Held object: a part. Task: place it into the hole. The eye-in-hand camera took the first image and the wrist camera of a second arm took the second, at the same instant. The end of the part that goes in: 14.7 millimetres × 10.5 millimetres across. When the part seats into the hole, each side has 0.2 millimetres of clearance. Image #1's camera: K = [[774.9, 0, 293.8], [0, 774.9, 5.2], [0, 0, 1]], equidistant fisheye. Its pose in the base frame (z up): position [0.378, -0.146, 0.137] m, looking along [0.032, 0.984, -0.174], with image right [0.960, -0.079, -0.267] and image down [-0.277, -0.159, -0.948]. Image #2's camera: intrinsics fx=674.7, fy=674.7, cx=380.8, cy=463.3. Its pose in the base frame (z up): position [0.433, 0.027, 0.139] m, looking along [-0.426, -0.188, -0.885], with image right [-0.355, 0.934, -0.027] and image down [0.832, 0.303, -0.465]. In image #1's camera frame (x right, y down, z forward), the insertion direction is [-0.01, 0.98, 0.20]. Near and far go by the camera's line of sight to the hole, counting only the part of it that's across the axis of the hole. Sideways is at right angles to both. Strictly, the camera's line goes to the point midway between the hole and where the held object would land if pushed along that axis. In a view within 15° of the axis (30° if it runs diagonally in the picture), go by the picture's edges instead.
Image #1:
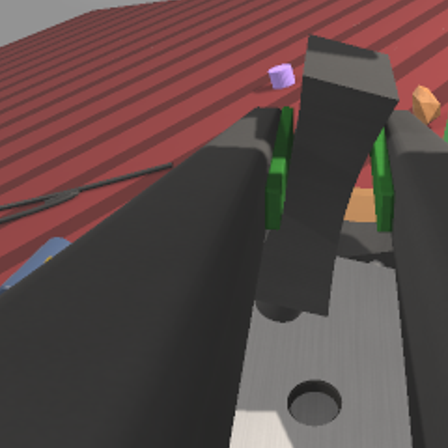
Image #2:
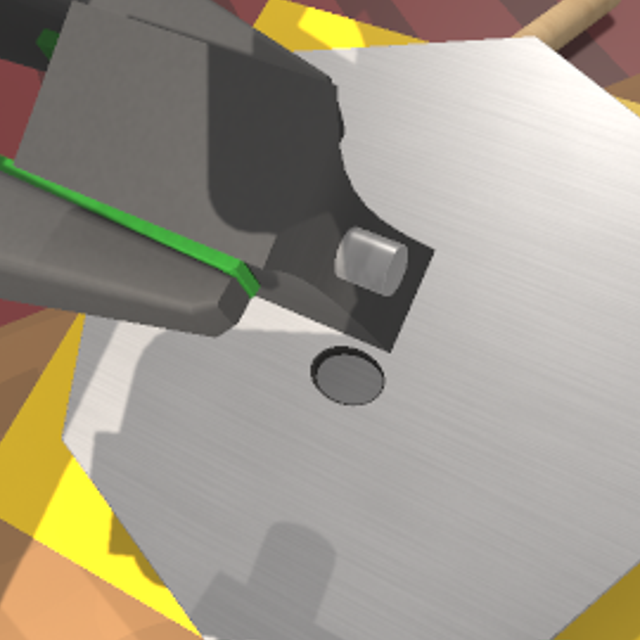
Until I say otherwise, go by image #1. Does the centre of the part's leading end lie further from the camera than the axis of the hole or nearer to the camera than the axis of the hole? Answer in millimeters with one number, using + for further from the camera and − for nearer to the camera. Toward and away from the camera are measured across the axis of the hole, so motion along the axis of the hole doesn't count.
+2.1
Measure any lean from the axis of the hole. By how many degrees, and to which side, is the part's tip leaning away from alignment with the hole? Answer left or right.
14.1 degrees, left
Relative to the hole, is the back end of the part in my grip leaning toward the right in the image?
Yes
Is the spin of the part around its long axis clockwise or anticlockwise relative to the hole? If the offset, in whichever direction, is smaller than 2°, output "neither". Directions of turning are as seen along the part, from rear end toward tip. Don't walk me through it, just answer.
neither
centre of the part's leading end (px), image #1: x=278, y=302
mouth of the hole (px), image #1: x=314, y=402
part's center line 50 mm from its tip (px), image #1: x=346, y=77
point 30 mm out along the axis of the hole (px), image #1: x=317, y=289
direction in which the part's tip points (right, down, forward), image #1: [-0.25, 0.95, 0.20]
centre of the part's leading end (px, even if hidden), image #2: x=346, y=283
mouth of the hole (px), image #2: x=347, y=375
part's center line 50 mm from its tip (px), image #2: x=179, y=141
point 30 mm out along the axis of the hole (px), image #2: x=307, y=307
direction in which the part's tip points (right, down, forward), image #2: [0.26, 0.01, 0.96]
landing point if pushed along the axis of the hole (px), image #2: x=372, y=344
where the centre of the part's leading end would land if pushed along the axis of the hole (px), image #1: x=278, y=395
